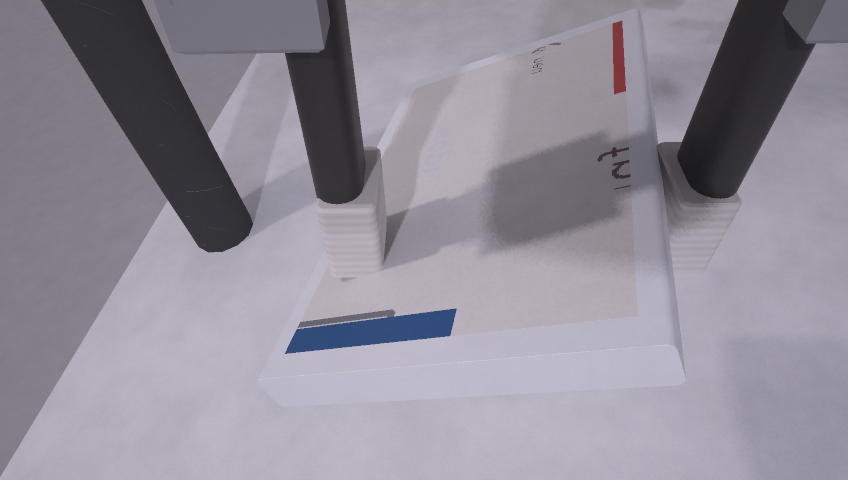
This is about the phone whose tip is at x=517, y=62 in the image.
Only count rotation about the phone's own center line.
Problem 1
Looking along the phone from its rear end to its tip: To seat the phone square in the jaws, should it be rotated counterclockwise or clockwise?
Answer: clockwise
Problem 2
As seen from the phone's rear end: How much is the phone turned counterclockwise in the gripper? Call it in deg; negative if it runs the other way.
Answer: +24
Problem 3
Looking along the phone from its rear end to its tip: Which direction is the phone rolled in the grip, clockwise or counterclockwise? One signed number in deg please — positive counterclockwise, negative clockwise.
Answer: +24
